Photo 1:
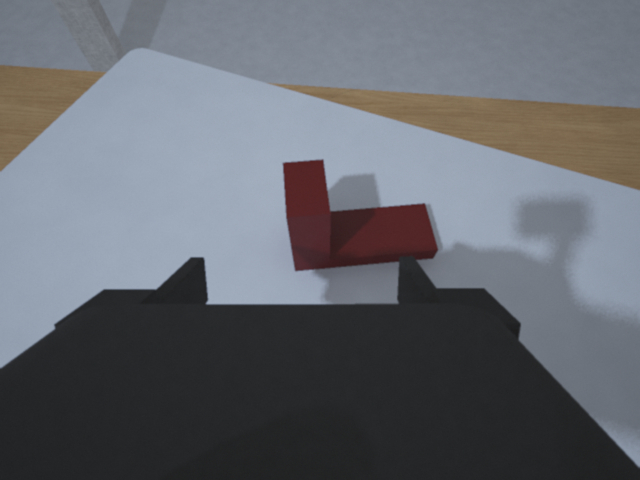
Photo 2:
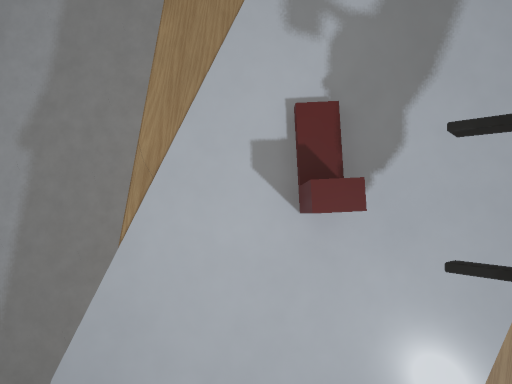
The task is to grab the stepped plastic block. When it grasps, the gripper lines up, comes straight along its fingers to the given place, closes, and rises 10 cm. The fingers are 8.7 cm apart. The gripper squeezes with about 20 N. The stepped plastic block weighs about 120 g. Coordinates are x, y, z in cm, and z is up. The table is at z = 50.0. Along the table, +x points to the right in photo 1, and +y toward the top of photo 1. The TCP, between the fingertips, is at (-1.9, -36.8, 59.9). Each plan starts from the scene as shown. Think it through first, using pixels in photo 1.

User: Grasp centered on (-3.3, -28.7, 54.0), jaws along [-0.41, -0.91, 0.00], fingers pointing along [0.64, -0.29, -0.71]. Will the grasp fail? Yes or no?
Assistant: Open fingertips: (259, 257) and (315, 162)
Their height above the table: 4.0 cm
Way in: clear.
The fingers overlap it by 1.9 cm from their tips.
They meet a corner or a slope.
That's too steep for friction to hold.
Answer: Yes

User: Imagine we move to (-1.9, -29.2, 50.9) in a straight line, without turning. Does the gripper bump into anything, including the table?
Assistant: Path of the gripper's tip: (302, 278) to (310, 235)
Height above the table: 9.9 cm to 0.9 cm
After 10.1 cm, a finger hits the stepped plastic block at (377, 252).
Answer: Yes

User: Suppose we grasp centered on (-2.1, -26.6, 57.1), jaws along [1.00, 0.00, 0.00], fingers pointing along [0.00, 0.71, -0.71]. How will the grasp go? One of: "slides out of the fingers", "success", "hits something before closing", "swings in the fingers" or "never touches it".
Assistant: Open fingertips: (238, 153) and (371, 152)
Their height above the table: 7.1 cm
Way in: clear.
The fingers overlap it by 1.6 cm from their tips.
Width at the pads: 2.6 cm
Once gripped, the pads press on it head-on.
Weight: about 120 g
Center of mass: (335, 225)
The pads can hold that.
Answer: success

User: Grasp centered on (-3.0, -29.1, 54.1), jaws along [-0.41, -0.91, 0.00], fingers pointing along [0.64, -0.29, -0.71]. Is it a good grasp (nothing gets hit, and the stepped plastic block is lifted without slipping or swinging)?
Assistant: Open fingertips: (263, 261) and (319, 165)
Their height above the table: 4.1 cm
Way in: clear.
The fingers overlap it by 2.5 cm from their tips.
They meet a corner or a slope.
That's too steep for friction to hold.
Answer: No

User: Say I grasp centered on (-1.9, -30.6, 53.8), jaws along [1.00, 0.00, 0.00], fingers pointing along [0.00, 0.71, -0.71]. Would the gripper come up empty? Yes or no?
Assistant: Open fingertips: (244, 231) and (373, 231)
Their height above the table: 3.8 cm
Way in: clear.
The fingers overlap it by 2.8 cm from their tips.
Width at the pads: 2.7 cm
Once gripped, the pads press on it head-on.
Weight: about 120 g
Center of mass: (335, 225)
The pads can hold that.
Answer: No

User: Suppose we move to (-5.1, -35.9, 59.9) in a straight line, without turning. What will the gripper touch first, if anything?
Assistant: Path of the gripper's tip: (302, 278) to (234, 261)
Height above the table: 9.9 cm to 9.9 cm
Nothing is in the way.
Answer: Nothing
